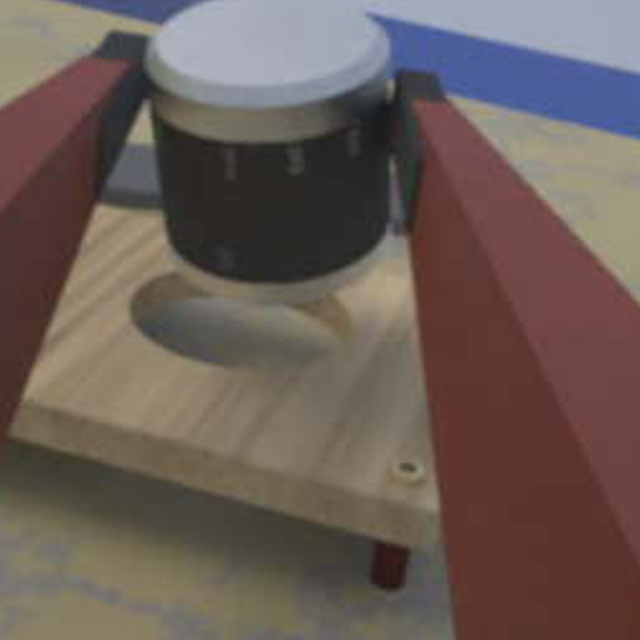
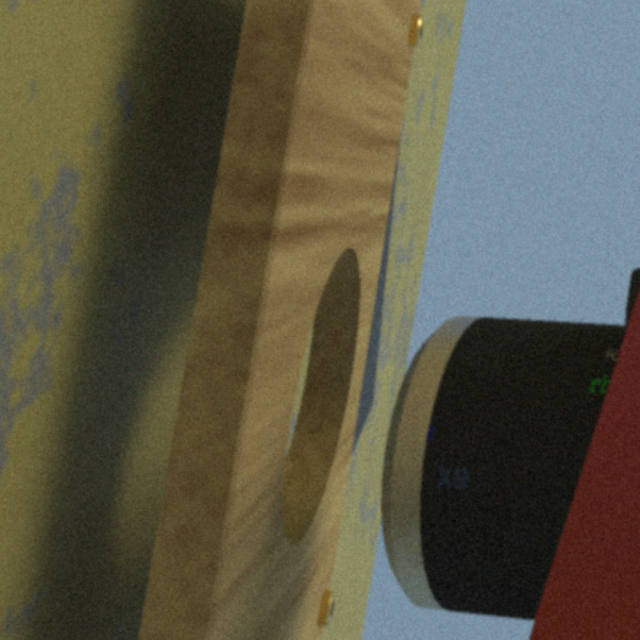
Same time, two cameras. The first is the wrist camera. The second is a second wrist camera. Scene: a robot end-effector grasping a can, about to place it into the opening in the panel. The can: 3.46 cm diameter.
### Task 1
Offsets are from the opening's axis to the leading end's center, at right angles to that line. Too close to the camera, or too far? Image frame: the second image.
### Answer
Too close.
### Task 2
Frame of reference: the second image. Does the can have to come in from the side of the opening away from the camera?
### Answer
No
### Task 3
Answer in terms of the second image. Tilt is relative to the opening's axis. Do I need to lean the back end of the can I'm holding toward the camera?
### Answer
No.
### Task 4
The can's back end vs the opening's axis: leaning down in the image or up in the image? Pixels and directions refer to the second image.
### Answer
up
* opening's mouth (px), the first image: [242, 312]
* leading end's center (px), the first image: [280, 244]
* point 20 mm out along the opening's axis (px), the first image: [256, 200]
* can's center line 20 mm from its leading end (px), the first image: [273, 134]
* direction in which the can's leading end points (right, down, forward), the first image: [0.01, 0.85, 0.53]
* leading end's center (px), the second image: [432, 455]
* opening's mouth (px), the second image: [325, 392]
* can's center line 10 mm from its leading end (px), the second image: [508, 461]
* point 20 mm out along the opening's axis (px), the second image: [482, 411]
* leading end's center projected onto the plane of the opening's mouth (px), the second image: [314, 441]
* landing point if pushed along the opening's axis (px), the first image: [269, 327]
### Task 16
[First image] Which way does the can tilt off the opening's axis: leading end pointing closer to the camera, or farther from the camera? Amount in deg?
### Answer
13° farther
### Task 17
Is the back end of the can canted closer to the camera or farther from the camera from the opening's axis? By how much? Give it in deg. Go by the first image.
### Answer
13° closer
